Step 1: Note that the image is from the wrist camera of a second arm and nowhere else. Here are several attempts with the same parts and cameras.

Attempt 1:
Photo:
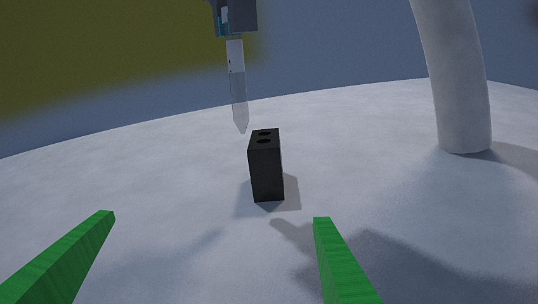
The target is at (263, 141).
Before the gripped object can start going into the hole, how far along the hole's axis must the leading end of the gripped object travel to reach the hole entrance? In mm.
15.9 mm

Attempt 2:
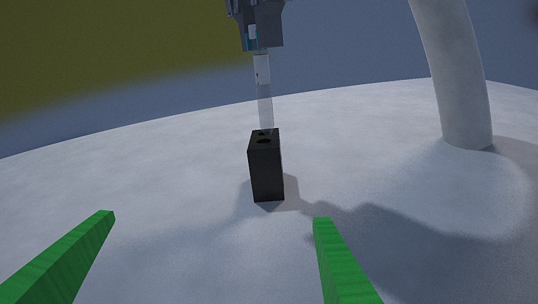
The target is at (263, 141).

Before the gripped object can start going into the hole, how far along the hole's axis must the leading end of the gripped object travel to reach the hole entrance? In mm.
2.2 mm

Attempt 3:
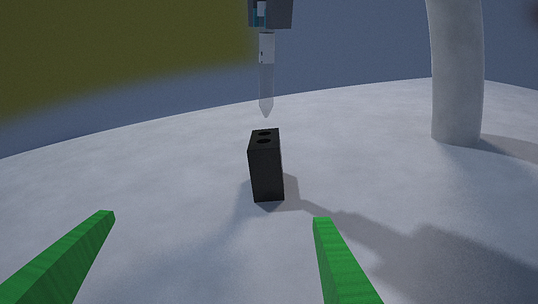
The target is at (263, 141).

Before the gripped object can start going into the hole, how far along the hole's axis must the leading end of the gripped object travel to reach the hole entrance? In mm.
20.7 mm

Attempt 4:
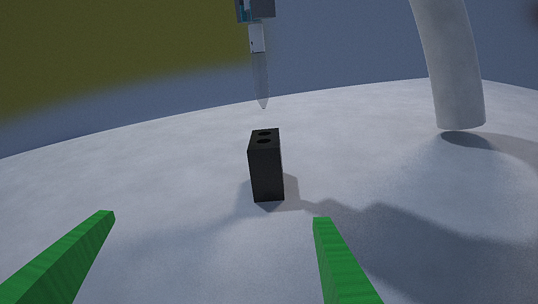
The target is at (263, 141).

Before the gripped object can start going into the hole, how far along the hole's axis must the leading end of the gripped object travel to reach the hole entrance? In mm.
28.7 mm

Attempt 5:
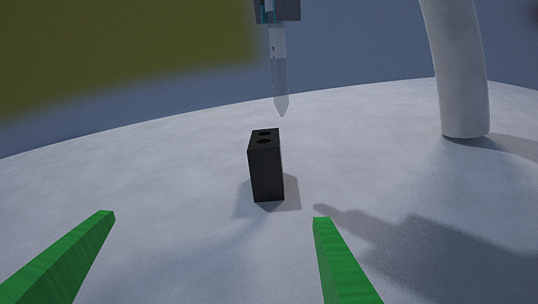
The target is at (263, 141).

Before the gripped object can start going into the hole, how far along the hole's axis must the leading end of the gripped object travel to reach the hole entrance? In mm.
22.5 mm

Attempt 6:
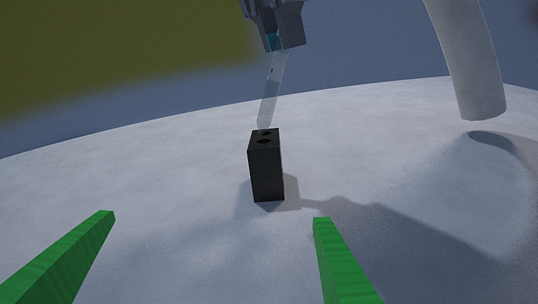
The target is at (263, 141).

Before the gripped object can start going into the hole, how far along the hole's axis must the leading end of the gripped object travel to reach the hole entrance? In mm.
6.1 mm

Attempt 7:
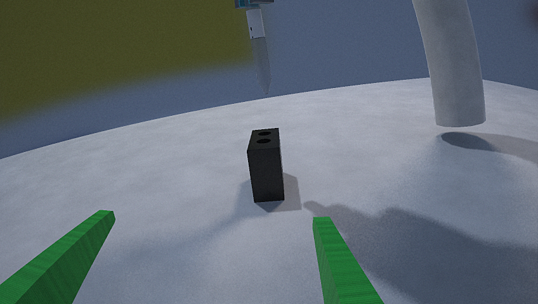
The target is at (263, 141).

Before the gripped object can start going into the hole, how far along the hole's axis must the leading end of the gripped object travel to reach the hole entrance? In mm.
41.1 mm

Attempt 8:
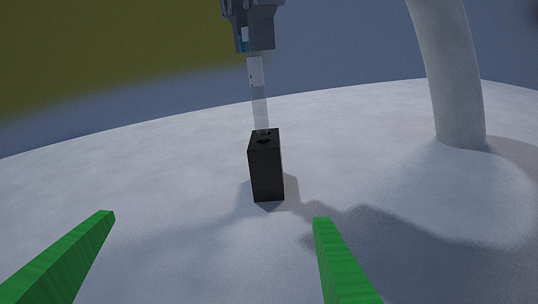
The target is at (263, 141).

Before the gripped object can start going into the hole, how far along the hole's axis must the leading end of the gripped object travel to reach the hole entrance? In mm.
1.0 mm
